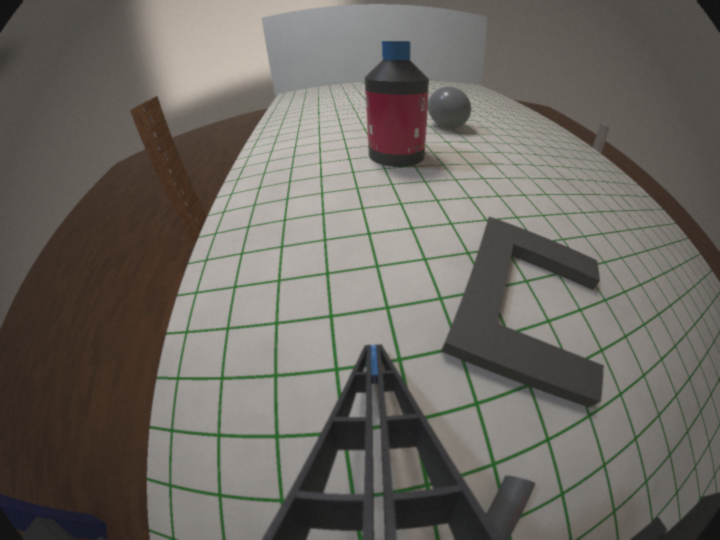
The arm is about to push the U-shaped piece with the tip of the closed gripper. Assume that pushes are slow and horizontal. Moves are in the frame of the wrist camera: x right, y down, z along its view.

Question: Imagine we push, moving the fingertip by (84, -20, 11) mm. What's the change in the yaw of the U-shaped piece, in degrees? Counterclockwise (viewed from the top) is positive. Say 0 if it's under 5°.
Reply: 9

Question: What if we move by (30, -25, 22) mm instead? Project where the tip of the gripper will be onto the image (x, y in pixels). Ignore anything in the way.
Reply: (422, 297)
